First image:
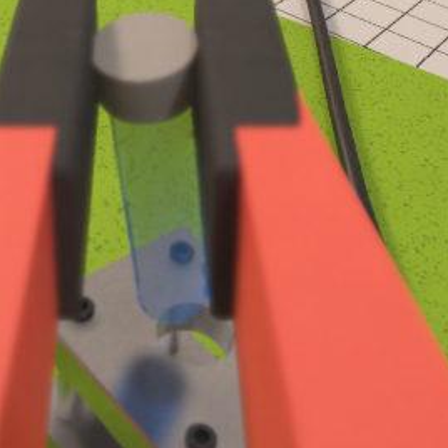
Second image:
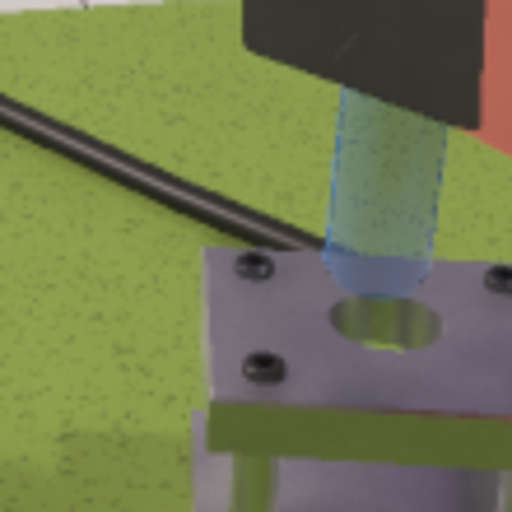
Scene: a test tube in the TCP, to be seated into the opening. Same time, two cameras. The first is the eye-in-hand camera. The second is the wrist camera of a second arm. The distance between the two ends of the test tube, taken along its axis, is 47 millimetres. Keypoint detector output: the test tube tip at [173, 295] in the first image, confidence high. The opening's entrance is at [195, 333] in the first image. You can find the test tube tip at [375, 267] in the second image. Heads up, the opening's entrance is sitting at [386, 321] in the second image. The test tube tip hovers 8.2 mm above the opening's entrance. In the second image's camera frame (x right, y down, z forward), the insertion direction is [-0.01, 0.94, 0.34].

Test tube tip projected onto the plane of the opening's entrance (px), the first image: [166, 336]
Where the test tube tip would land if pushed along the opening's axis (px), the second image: [369, 339]
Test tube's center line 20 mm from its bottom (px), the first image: [162, 202]
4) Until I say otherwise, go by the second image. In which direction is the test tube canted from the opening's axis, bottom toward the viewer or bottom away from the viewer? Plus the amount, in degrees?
Away, 15°
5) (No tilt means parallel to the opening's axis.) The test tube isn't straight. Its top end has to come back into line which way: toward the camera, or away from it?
away
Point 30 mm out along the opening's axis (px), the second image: [411, 52]
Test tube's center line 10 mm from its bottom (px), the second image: [384, 191]
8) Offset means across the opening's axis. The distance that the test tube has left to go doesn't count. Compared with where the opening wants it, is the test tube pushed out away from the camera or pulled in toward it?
Pulled in
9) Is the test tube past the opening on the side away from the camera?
No
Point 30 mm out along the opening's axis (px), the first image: [226, 173]
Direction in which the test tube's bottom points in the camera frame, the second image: [0.02, 0.82, 0.57]
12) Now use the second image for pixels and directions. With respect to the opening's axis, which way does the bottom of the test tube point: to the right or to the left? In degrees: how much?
Left, 1°
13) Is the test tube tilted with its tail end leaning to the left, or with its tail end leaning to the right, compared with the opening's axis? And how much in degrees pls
Right, 1°
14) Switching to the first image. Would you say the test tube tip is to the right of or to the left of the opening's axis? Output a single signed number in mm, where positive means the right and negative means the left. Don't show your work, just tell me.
-4.2
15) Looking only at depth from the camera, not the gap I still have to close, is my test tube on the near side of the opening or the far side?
It's on the near side.
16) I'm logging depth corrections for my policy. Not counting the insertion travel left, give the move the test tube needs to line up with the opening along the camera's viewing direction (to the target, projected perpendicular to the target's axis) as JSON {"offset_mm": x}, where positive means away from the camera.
{"offset_mm": 1.8}
